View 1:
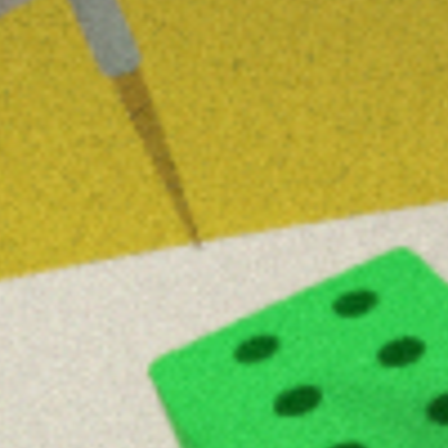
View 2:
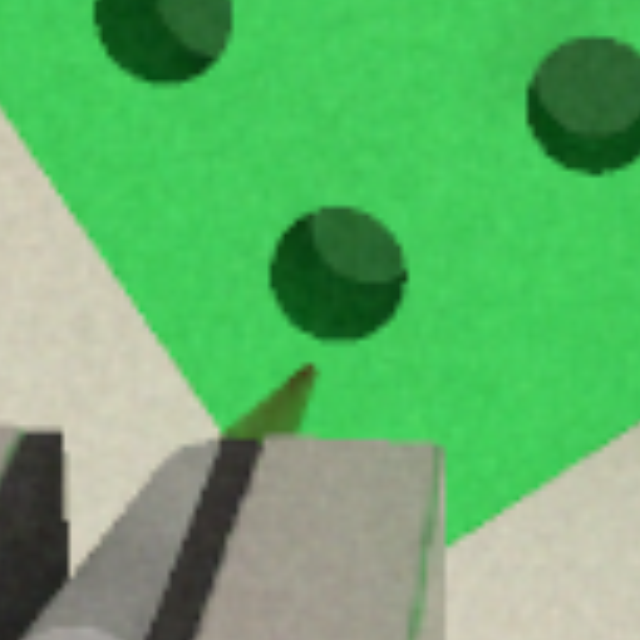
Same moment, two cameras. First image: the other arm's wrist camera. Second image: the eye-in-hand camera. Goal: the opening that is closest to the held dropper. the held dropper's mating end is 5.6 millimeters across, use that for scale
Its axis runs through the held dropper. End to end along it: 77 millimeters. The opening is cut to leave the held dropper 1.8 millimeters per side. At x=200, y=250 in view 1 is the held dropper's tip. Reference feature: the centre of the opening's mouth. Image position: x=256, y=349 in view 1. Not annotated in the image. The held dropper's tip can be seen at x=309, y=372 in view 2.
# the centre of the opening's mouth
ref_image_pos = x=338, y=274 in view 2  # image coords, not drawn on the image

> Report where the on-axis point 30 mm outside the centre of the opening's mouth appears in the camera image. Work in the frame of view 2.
x=303, y=329

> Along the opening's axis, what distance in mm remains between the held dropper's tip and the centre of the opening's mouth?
23 mm

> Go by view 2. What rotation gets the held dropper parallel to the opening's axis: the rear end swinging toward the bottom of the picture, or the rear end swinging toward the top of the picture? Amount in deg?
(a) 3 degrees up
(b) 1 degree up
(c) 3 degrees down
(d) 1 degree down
a

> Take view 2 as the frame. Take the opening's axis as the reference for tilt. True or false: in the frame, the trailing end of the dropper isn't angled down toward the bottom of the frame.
False

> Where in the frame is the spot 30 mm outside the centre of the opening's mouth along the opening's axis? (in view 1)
x=206, y=214

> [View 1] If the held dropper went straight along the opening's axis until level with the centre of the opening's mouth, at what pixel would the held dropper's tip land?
x=239, y=350

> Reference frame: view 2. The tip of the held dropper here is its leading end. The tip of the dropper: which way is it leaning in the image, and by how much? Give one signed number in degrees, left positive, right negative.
-3°

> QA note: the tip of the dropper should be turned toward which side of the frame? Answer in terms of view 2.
Left

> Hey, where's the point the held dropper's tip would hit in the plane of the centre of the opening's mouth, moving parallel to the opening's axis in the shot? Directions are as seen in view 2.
x=335, y=327

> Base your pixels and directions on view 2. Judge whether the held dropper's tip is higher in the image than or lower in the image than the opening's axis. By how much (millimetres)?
Lower, 4 mm

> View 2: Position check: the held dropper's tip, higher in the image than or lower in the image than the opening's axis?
Lower

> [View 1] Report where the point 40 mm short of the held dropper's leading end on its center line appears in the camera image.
x=115, y=53

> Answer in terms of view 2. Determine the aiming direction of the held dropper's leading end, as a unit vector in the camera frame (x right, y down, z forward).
[0.04, -0.24, 0.97]

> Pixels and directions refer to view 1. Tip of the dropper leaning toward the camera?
Yes

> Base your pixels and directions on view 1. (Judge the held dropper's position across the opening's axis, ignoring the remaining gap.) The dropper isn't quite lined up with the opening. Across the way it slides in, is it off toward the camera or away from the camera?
away

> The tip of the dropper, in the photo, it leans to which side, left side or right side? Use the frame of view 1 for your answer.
right

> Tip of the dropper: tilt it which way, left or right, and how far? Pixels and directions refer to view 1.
2° to the left
